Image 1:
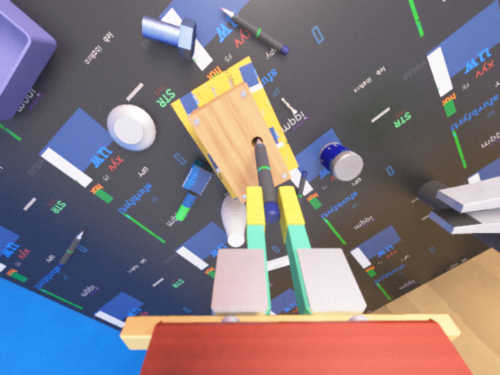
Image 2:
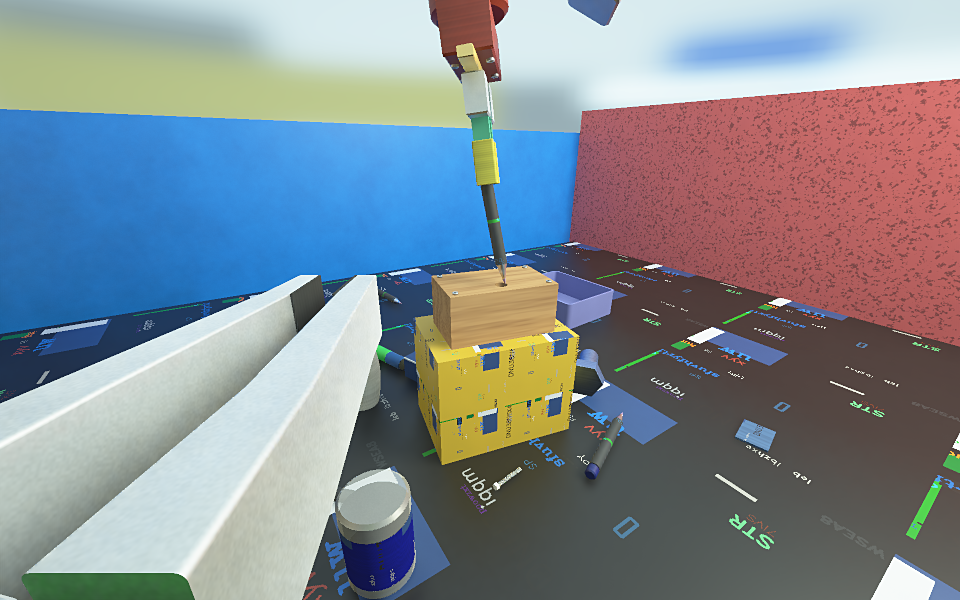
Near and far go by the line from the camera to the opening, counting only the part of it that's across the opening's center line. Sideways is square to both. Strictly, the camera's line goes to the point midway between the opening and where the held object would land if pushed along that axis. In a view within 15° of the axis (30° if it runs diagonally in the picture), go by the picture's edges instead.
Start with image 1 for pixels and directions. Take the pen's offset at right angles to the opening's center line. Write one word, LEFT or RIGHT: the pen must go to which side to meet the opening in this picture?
LEFT

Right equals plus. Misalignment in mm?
2.0 mm

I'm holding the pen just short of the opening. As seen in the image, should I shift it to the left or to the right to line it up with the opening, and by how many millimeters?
To the left, 2.0 mm

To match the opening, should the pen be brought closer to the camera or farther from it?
Farther

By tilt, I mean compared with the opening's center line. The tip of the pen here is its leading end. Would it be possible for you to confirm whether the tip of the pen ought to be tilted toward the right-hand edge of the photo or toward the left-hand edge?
It ought to be tilted toward the left-hand edge.

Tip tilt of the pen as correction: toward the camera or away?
As correction, the tip should be tilted 9° away from the camera.
